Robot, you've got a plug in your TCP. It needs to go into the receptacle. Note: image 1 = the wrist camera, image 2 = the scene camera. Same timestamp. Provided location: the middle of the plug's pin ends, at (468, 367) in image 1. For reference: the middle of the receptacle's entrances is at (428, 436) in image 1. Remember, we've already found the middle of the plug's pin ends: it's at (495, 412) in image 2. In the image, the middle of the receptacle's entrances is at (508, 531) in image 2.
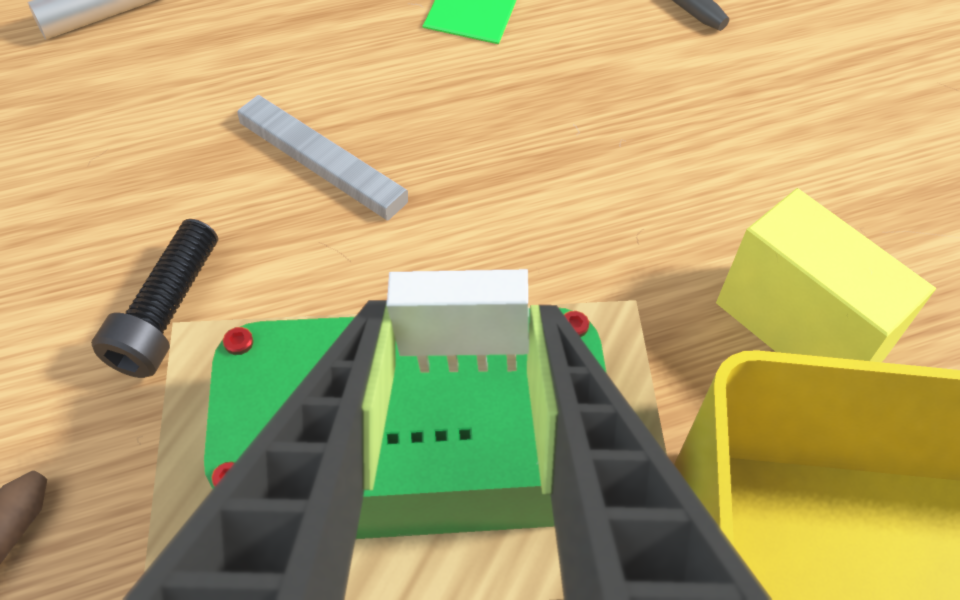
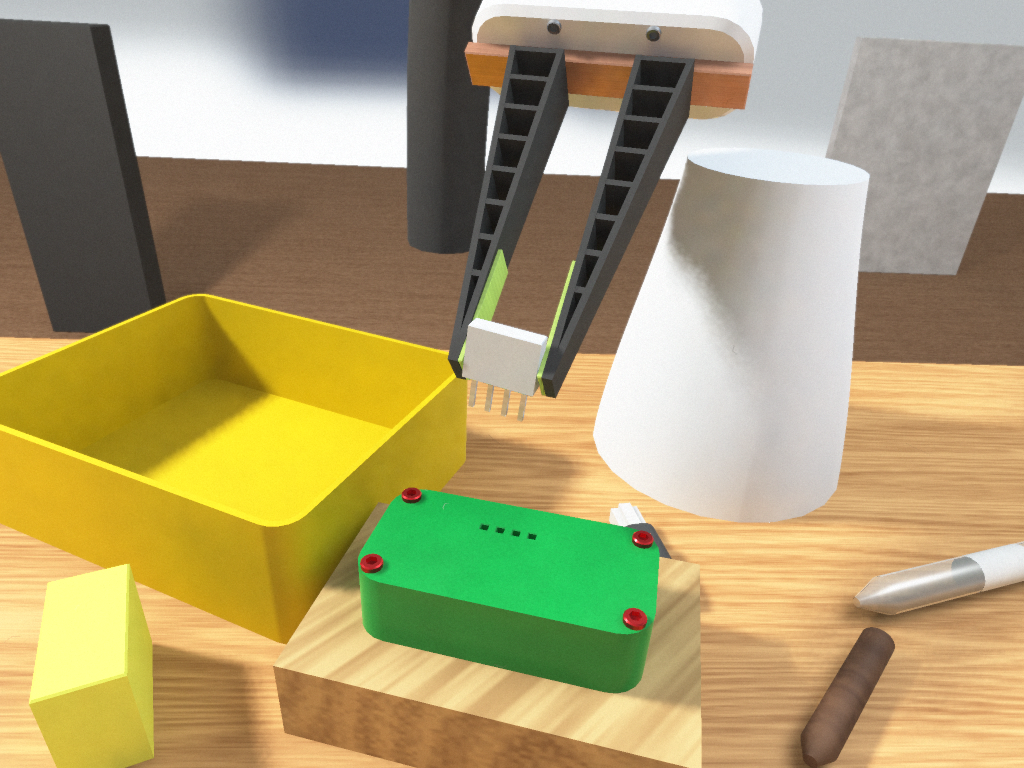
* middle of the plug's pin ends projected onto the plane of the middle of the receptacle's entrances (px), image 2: (491, 515)
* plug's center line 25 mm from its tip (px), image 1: (458, 291)
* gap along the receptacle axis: 38.3 mm
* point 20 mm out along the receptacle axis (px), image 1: (427, 390)
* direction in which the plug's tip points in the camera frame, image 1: [0.05, 0.53, 0.85]
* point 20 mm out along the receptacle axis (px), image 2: (511, 479)
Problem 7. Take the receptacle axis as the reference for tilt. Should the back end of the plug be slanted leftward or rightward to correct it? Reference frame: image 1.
It should be slanted rightward.
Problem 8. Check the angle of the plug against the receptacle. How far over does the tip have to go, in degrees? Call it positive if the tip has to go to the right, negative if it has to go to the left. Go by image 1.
-5°
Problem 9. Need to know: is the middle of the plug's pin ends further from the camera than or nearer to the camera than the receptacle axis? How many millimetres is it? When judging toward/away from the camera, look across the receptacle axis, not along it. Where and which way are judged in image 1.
nearer, 5.6 mm
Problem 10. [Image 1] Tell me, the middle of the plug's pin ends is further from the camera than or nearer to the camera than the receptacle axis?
nearer
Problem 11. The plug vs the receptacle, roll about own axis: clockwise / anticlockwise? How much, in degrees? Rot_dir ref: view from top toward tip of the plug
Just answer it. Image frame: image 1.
clockwise, 5 deg
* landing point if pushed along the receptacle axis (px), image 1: (464, 460)
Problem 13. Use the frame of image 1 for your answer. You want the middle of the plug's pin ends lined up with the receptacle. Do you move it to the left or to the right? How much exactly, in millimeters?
left, 7.5 mm
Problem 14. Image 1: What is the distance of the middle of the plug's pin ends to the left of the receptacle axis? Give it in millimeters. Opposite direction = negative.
-7.5
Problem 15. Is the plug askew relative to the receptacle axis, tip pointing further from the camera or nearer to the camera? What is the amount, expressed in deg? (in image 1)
further, 2 deg
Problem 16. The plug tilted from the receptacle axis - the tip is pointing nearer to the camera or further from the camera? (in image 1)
further
